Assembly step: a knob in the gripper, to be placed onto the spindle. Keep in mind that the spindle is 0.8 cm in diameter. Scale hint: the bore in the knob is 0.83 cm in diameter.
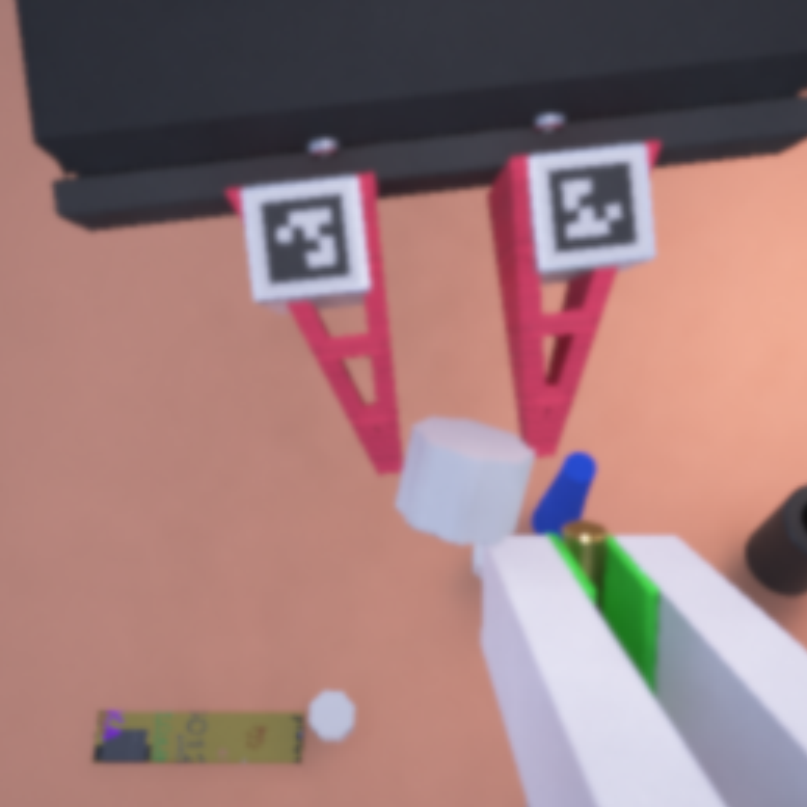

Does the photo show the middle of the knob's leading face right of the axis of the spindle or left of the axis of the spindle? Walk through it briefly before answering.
Leading end at [453, 519], spindle at [585, 528]
Gap along the axis ≈ 6.3 mm
Pushed straight on, it lands at [452, 554]
Its miss has a component of 131.2 px left
Scale that way ≈ 5.88 px/mm
Offset = 131.2 / 5.88 = 22.3 mm
So: Left
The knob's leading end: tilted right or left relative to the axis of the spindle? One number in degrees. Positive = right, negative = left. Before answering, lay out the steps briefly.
Leading end at [453, 519]
10 mm back along its center line: [467, 463]
If it were straight, that would be at [455, 462]
The difference has a component of 11.7 px right
At about 6.19 px/mm, that's 11.7 / 6.19 = 1.9 mm
Its back end leans asin(1.9 / 10) = 11° that way, so its leading end points left
So: -11
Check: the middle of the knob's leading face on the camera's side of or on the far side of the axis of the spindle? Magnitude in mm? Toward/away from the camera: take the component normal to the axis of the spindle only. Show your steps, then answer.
Leading end at [453, 519], spindle at [585, 528]
Gap along the axis ≈ 6.3 mm
Pushed straight on, it lands at [452, 554]
Its miss has a component of 35.8 px towards the camera
Scale that way ≈ 2.43 px/mm
Offset = 35.8 / 2.43 = 14.7 mm
So: Camera's side, 14.7 mm
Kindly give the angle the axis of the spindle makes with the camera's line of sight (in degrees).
67°
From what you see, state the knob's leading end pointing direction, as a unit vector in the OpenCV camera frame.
[-0.20, 0.94, 0.30]
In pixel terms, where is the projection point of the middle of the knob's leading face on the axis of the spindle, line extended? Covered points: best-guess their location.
[588, 495]
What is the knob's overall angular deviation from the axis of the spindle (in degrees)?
11°
